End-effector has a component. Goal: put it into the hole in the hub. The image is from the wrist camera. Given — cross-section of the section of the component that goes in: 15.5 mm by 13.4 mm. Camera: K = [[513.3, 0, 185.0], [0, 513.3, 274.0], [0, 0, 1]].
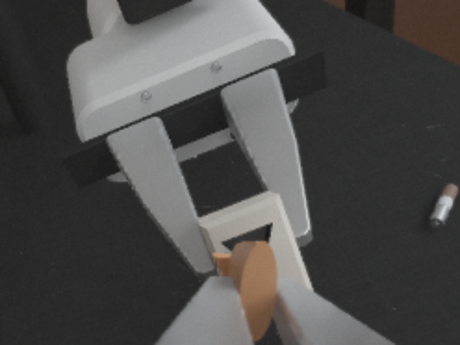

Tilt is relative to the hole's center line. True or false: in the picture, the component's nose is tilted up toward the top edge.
False
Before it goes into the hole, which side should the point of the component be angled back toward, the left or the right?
It should be angled back toward the right.
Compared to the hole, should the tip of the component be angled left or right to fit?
Right.
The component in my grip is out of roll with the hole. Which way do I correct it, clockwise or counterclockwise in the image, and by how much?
Counterclockwise, by 26°.
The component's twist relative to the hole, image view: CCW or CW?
CW
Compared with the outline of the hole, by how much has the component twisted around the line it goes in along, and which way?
Clockwise, 26°.
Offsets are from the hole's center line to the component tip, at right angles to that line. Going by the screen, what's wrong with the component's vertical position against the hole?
It's low
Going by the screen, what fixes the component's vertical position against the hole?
Bring it higher
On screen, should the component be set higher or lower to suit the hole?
higher
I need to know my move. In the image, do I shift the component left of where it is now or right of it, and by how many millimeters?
Right of it, 7.0 mm
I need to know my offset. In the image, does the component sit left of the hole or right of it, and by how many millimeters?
Left of it, 7.0 mm
